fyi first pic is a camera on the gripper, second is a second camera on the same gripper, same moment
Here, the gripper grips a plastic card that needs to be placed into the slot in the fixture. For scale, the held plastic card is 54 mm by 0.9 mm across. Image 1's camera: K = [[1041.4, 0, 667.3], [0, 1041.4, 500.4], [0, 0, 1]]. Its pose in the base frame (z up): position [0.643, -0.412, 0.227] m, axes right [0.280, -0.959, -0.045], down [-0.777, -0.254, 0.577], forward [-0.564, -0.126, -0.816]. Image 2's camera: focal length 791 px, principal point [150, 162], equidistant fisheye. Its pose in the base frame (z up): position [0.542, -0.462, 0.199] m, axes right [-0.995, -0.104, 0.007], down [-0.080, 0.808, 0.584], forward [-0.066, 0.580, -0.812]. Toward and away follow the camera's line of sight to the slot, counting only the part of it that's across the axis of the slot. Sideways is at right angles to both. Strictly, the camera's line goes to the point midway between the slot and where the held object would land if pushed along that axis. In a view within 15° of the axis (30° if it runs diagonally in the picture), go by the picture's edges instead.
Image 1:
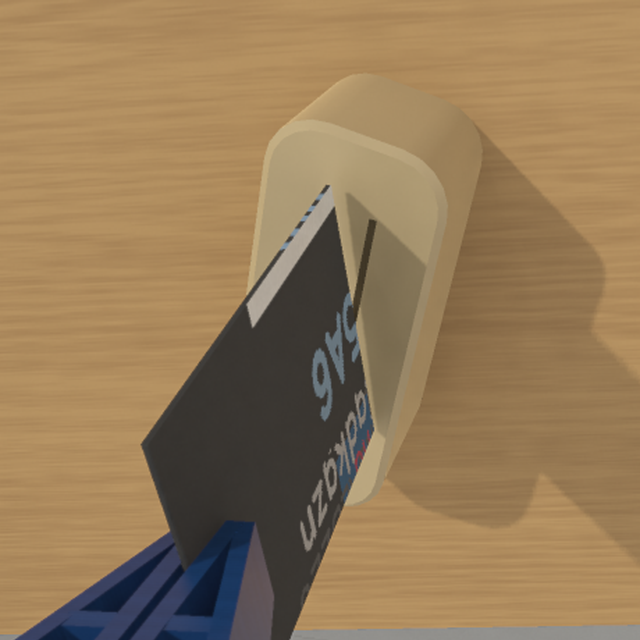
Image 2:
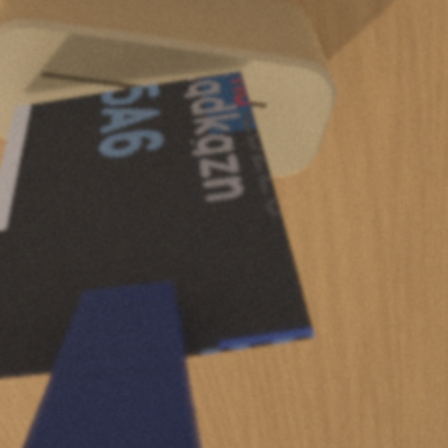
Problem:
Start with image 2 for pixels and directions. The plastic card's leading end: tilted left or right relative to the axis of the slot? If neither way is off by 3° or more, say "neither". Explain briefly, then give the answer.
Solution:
Leading end at [127, 89]
50 mm back along its center line: [128, 217]
If it were straight, that would be at [122, 228]
The difference has a component of 6.1 px right
At about 5.5 px/mm, that's 6.1 / 5.5 = 1.1 mm
Its tail end leans asin(1.1 / 50) = 1° that way, so its leading end points left
Final answer: neither
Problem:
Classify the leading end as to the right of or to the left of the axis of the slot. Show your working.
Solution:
Leading end at [127, 89], slot at [155, 89]
Gap along the axis ≈ 2.0 mm
Pushed straight in, it lands at [127, 85]
Its miss has a component of 28.2 px left
Scale that way ≈ 4.22 px/mm
Offset = 28.2 / 4.22 = 6.7 mm
Final answer: Left
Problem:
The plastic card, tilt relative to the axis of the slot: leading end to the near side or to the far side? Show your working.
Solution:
If it were straight, the plastic card would be seen about 30° from end-on
It's seen about 27° from end-on
Its tail end leans 30 - 27 = 3° to the near side, so its leading end points to the far side
Final answer: Far side
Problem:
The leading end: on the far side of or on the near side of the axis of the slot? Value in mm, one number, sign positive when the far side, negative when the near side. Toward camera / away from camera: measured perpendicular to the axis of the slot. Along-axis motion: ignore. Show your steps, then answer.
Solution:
Image 2: leading end at [127, 89], slot at [155, 89]
Image 1: leading end at [352, 316], slot at [348, 340]
Let g be the gap along the axis, d the offset away from image 2's camera, and s the offset to the right in image 2
s ≈ -6.7 mm
In image 2 it looks -0.2 mm out along the axis: 0.51 g + 0.86 d + 0.03 s = -0.2
In image 1 it looks -1.9 mm across the axis (right is positive): -0.89 d + 0.45 s = -1.9
Solving: g = 2.1 mm, d = -1.3 mm
Final answer: -1.3
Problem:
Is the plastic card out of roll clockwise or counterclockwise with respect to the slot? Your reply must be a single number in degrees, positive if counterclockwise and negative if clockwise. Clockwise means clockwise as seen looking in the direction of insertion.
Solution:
19
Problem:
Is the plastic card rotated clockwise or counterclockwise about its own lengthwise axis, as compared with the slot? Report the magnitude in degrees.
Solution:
19° counterclockwise
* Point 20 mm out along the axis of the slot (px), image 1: [317, 387]
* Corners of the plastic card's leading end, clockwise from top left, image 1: [327, 191], [332, 191], [373, 424], [369, 424]
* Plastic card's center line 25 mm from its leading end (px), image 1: [319, 380]
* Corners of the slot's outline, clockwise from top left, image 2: [45, 71], [263, 102], [262, 107], [44, 77]
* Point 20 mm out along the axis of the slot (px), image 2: [156, 136]
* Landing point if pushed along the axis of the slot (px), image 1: [355, 312]
